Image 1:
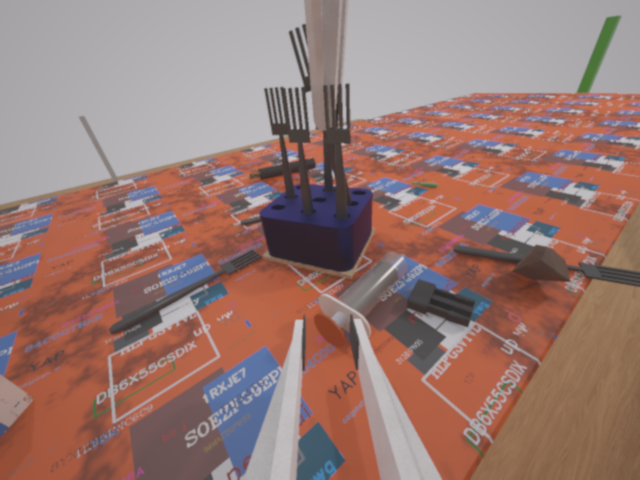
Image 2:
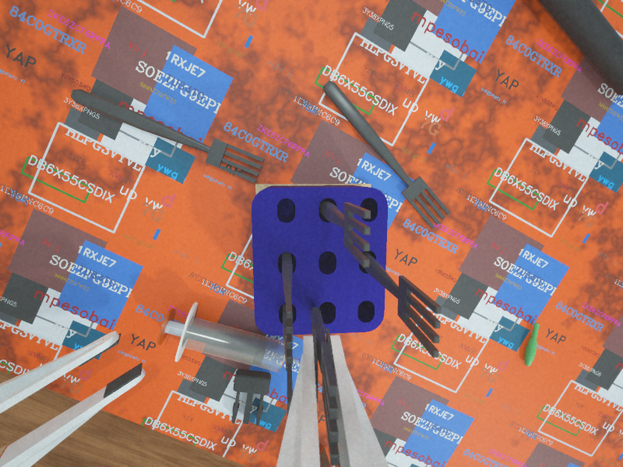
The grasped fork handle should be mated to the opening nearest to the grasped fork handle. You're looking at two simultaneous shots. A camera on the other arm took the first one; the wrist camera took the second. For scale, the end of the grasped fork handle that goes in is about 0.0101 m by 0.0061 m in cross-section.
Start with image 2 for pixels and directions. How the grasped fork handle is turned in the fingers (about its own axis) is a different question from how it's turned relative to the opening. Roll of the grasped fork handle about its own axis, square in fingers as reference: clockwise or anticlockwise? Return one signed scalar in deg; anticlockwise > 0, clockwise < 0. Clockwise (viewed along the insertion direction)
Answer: 0

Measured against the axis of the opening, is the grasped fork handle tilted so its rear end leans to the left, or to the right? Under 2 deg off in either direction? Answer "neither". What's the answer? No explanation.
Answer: neither

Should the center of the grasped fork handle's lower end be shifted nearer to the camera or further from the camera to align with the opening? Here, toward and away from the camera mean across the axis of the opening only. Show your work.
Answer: Image 2: leading end at x=315, y=313, opening at x=327, y=313
Image 1: leading end at x=347, y=204, opening at x=351, y=203
Let g be the gap along the axis, d the offset away from image 2's camera, and s the offset to the right in image 2
s ≈ -7.4 mm
In image 2 it looks -1.8 mm out along the axis: 0.4 g + 0.92 d + 0.04 s = -1.8
In image 1 it looks -1.1 mm out along the axis: 0.9 g - 0.03 d + 0.43 s = -1.1
Solving: g = 2.2 mm, d = -2.6 mm
Answer: further

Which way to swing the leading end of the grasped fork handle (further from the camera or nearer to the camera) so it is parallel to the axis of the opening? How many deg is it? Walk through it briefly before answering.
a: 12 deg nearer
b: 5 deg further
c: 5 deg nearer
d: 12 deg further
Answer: If it were straight, the grasped fork handle would be seen about 23° from end-on
It's seen about 11° from end-on
Its rear end leans 23 - 11 = 12° nearer to the camera, so its leading end points further from the camera
Answer: a
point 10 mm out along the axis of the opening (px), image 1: x=350, y=193
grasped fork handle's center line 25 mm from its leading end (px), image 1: x=340, y=179
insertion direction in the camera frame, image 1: [0.09, 0.83, 0.55]
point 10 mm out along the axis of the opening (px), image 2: x=329, y=319
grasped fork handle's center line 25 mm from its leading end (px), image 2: x=316, y=322
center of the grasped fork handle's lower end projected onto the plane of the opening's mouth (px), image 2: x=315, y=312
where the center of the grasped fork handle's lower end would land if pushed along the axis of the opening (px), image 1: x=347, y=206
